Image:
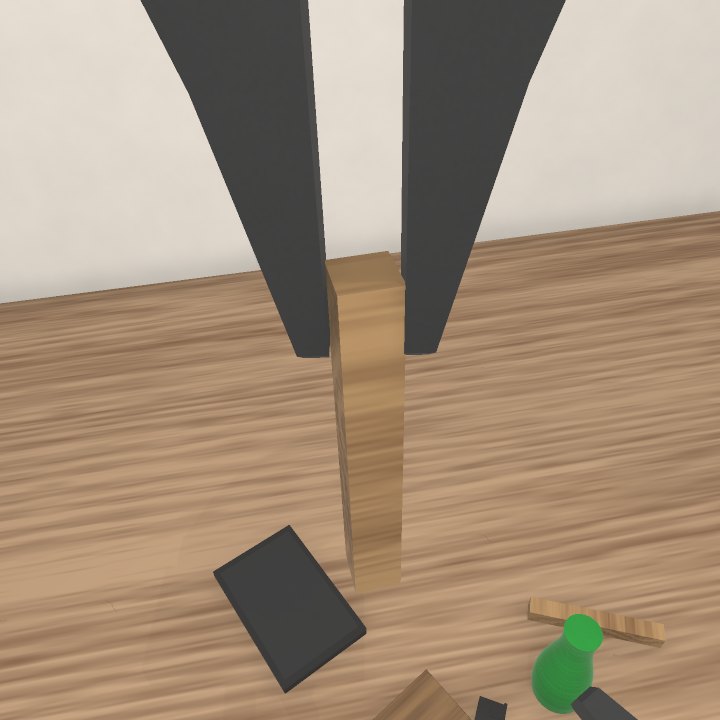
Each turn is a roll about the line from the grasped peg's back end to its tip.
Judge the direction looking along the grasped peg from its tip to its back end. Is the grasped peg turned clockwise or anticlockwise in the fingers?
Clockwise
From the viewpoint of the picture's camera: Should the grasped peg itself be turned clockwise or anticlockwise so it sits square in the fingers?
Clockwise
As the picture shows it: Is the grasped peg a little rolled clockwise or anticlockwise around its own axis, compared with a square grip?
Anticlockwise
